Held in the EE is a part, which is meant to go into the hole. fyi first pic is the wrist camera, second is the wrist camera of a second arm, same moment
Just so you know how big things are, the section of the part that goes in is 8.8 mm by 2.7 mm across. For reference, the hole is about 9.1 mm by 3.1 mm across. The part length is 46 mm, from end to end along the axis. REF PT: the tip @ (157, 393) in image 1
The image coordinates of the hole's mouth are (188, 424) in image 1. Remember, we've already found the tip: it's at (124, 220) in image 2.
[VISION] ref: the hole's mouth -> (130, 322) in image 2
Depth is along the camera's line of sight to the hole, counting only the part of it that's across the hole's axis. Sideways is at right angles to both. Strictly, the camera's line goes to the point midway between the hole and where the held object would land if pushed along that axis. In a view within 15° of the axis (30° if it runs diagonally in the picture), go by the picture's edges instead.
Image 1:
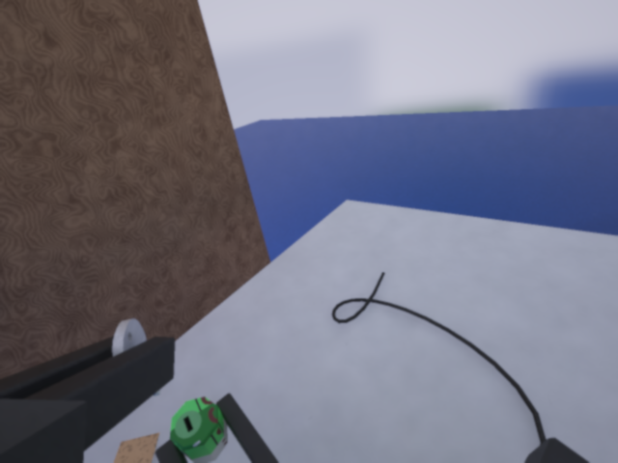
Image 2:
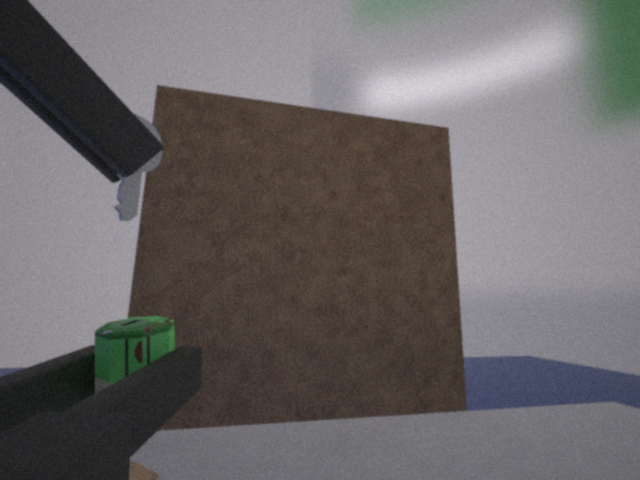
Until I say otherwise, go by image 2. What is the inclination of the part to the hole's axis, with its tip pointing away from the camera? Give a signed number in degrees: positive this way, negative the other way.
-3
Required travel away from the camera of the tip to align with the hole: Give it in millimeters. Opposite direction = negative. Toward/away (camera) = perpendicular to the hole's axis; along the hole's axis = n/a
-2
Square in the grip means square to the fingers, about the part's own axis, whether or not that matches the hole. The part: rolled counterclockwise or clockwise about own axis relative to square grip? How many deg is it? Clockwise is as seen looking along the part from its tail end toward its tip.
Counterclockwise, 17 degrees
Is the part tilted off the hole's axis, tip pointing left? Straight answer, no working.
Yes
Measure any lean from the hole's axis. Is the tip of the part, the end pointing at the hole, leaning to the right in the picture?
No
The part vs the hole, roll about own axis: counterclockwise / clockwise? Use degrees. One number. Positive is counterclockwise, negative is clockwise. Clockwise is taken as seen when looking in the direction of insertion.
-21
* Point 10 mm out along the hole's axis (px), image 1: (183, 417)
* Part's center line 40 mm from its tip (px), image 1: (126, 339)
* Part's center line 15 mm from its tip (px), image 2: (128, 185)
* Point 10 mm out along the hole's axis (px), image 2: (130, 299)
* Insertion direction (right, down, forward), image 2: [0.00, 1.00, 0.01]
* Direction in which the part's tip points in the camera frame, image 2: [-0.06, 0.99, -0.08]
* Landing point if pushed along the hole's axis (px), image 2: (124, 322)
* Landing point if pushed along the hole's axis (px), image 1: (183, 426)
